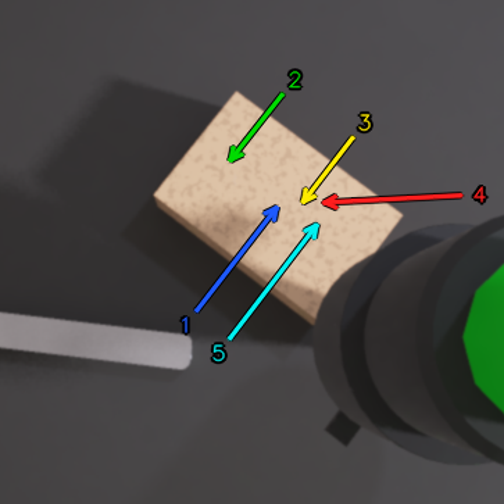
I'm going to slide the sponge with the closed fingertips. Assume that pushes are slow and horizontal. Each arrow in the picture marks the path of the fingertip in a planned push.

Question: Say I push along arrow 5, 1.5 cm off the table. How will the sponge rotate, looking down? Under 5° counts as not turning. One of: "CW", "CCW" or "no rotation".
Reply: CCW
